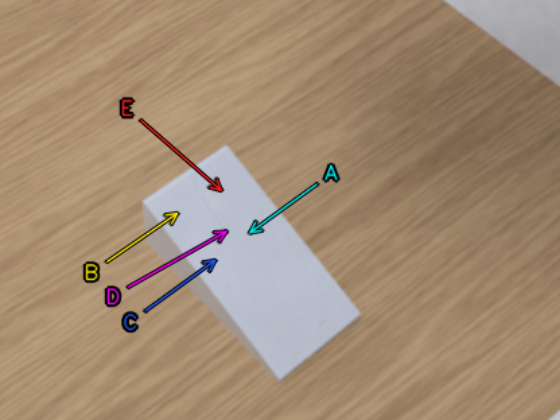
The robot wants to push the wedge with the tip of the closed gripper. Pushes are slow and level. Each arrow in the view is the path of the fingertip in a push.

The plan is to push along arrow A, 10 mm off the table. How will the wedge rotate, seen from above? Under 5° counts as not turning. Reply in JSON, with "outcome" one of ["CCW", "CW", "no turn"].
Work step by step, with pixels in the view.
The push goes from [316, 184] to [250, 232].
In the view, it goes mostly left.
The center of mass is at [232, 247].
The push's line passes through the center of mass.
Pushing left, through the center of mass, slides it with almost no turn.
Answer: {"outcome": "no turn"}
